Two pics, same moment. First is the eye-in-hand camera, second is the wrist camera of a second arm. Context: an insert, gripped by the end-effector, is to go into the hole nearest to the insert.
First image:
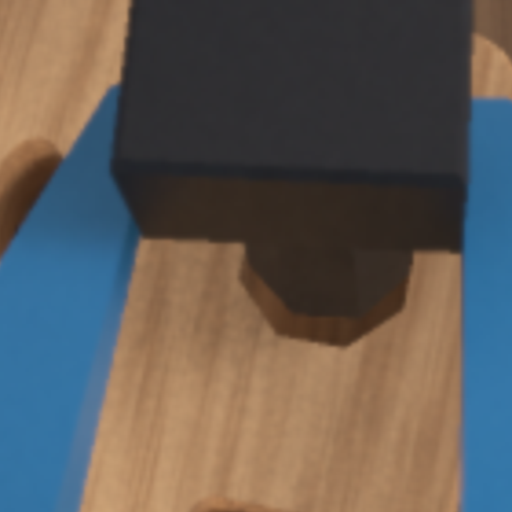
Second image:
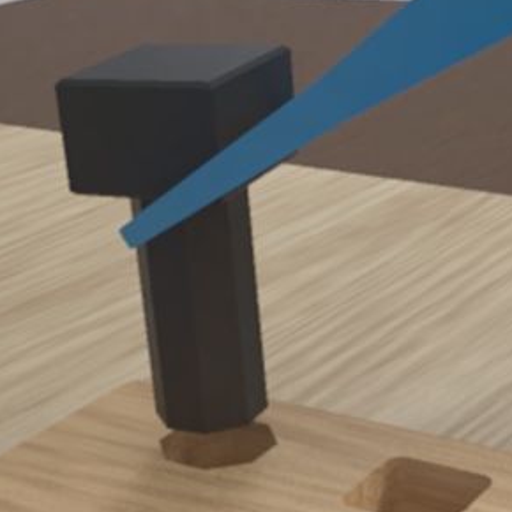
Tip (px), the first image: [331, 239]
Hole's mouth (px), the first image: [327, 261]
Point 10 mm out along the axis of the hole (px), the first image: [324, 240]
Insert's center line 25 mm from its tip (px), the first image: [322, 177]
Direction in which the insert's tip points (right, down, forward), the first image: [0.00, 0.42, 0.91]
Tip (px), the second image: [211, 409]
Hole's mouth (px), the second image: [218, 441]
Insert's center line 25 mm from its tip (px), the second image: [199, 293]
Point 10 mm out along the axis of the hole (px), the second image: [214, 396]
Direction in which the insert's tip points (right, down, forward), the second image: [0.09, 0.93, 0.37]
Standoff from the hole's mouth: 6.7 mm
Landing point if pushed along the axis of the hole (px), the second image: [214, 439]
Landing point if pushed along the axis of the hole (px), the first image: [333, 252]
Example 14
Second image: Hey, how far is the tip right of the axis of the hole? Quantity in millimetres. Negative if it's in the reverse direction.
-0.7
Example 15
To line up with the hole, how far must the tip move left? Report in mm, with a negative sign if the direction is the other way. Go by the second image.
-0.7
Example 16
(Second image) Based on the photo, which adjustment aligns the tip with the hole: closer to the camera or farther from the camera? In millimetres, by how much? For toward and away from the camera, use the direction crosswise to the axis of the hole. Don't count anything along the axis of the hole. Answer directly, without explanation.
1.3 mm closer
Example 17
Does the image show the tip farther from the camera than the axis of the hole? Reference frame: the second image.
Yes
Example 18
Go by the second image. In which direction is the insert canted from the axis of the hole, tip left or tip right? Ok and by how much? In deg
1° right
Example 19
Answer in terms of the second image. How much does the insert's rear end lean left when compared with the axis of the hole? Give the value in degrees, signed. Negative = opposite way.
1
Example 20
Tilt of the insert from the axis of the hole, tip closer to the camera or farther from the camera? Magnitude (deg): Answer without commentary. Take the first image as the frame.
1° closer
